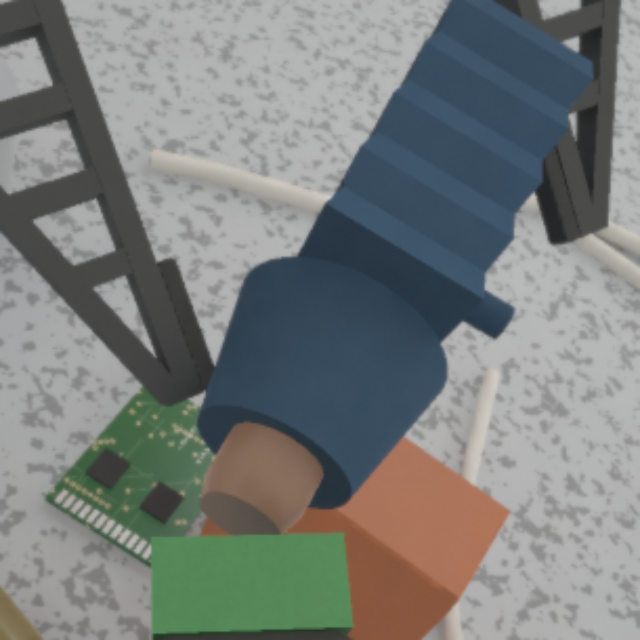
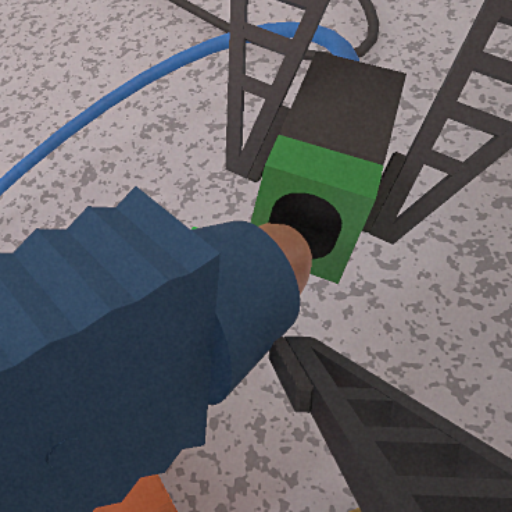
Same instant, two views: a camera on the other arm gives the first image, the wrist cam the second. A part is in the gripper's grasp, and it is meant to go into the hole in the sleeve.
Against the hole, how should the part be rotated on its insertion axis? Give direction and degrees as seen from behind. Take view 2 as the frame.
Clockwise 9°
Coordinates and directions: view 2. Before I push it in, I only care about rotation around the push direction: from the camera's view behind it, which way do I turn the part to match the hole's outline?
Clockwise
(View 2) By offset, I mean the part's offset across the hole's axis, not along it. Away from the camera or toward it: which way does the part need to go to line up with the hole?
toward
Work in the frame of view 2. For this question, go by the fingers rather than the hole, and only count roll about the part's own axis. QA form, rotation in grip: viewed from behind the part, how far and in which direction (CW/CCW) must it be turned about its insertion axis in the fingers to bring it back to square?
6° CW
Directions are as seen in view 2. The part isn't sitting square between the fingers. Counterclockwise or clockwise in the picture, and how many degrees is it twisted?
Counterclockwise, 6°
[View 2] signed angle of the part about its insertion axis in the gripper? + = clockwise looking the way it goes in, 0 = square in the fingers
-6°
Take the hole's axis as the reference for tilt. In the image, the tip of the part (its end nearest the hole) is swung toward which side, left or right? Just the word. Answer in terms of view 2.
right
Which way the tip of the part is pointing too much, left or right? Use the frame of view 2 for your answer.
It points too much to the right.
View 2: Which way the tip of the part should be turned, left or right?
It should be turned to the left.
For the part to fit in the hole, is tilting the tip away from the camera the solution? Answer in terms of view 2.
No
